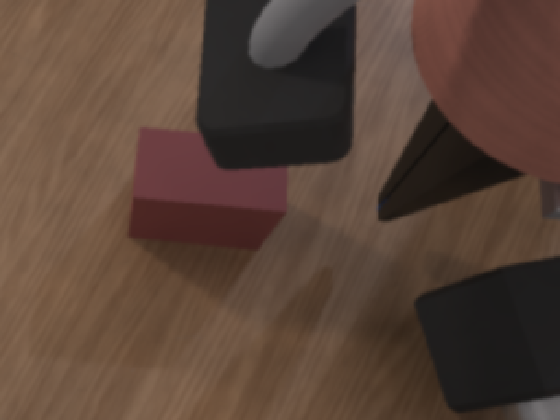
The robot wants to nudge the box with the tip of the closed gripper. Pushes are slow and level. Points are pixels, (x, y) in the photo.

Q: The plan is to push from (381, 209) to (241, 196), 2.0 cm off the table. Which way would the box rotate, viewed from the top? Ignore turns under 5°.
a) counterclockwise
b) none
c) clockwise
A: b
